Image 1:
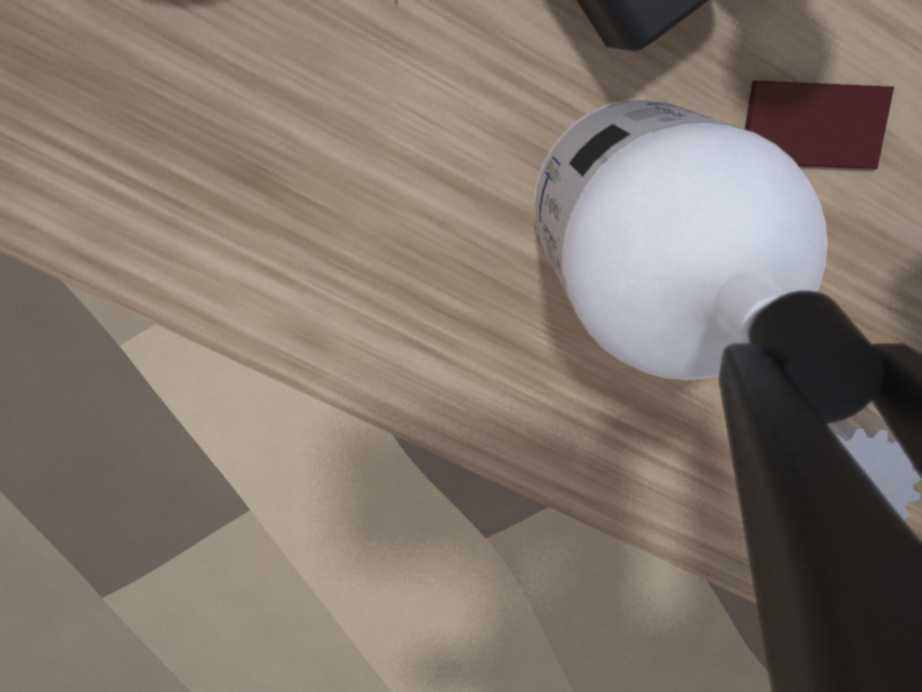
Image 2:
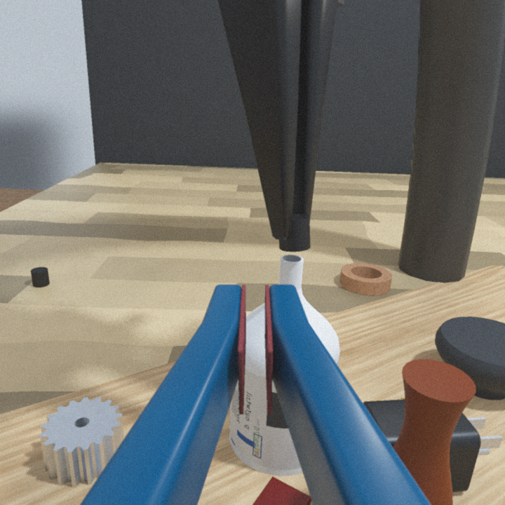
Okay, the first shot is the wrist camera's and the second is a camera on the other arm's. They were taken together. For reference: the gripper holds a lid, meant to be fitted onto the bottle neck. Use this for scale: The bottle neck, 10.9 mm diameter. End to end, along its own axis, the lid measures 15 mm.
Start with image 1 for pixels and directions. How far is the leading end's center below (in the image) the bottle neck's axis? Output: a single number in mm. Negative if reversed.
-1.5
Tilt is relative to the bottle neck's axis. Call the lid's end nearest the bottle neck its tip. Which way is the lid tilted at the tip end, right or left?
Right
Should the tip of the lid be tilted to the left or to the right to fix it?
The tip should be tilted to the left.
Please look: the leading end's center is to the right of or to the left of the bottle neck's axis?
right
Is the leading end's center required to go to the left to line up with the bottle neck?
yes
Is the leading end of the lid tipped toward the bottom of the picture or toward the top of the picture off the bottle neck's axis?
up
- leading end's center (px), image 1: (795, 332)
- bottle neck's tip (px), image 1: (775, 329)
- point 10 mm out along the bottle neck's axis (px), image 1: (800, 351)
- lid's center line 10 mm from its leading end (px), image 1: (819, 364)
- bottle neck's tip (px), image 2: (291, 258)
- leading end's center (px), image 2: (294, 248)
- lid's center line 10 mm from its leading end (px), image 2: (294, 226)
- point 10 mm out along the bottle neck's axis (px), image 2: (293, 238)
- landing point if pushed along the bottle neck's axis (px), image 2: (294, 259)
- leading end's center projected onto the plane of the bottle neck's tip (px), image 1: (781, 320)
